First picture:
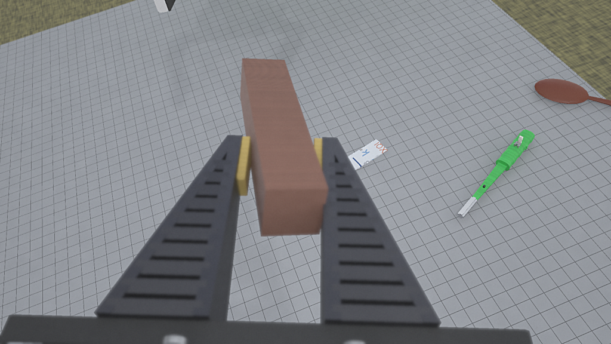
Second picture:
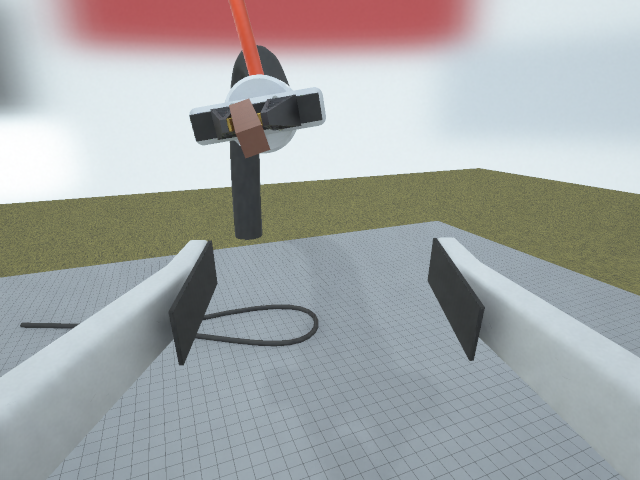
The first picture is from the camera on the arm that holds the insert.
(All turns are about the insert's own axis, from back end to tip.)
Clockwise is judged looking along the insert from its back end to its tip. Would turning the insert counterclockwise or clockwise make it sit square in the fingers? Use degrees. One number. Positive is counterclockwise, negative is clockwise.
+6
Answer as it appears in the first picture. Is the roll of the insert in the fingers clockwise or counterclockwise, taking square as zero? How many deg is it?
6° clockwise
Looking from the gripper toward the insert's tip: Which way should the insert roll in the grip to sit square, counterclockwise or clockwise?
Counterclockwise
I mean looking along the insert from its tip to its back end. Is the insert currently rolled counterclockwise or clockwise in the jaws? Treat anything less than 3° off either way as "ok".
Counterclockwise
